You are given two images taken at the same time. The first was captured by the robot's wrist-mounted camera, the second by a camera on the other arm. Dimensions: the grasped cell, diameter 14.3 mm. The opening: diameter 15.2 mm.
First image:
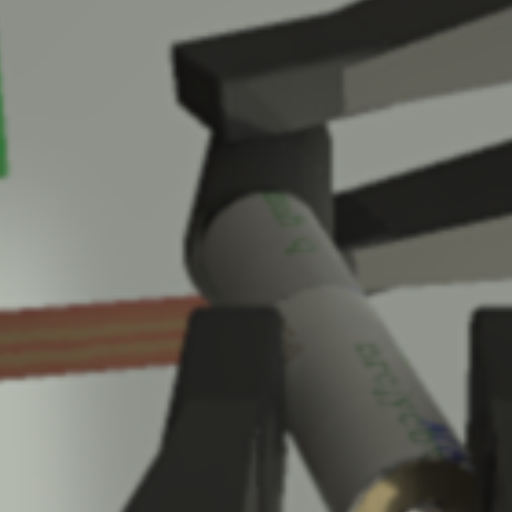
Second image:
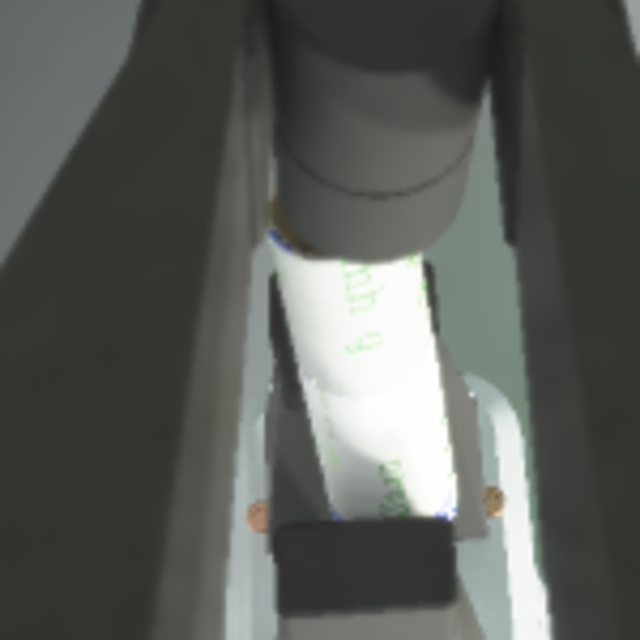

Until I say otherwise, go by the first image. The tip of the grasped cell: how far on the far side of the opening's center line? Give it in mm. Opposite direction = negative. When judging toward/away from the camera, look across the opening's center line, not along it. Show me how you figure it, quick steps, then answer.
The first image: tip at [260, 245], opening at [257, 254]
The second image: tip at [336, 202], opening at [370, 175]
Let g be the gap along the axis, d the offset away from the first image's camera, and s the offset to the right in the first image
s ≈ 0.3 mm
In the first image it looks -1.1 mm out along the axis: 0.41 g + 0.91 d = -1.1
In the second image it looks 2.9 mm out along the axis: 0.42 g - 0.26 d + 0.87 s = 2.9
Solving: g = 4.3 mm, d = -3.2 mm
Final answer: -3.2

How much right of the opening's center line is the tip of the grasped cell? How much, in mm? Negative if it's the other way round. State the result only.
0.3

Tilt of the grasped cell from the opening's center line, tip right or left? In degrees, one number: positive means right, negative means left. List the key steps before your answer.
Tip at [260, 245]
30 mm back along its center line: [345, 391]
If it were straight, that would be at [245, 366]
The difference has a component of 103.5 px right
At about 9.94 px/mm, that's 103.5 / 9.94 = 10.4 mm
Its tail end leans asin(10.4 / 30) = 20° that way, so its tip points left
Final answer: -20

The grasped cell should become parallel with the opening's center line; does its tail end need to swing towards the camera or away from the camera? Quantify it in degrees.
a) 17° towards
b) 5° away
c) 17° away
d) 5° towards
d
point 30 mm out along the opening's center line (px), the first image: [241, 372]
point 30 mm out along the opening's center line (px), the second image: [359, 290]
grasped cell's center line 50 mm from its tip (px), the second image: [394, 502]
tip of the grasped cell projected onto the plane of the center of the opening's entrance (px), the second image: [337, 183]
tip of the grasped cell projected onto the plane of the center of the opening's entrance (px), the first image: [262, 230]

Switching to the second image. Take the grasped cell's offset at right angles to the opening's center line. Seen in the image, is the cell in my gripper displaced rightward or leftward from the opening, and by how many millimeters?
Leftward, 3.0 mm
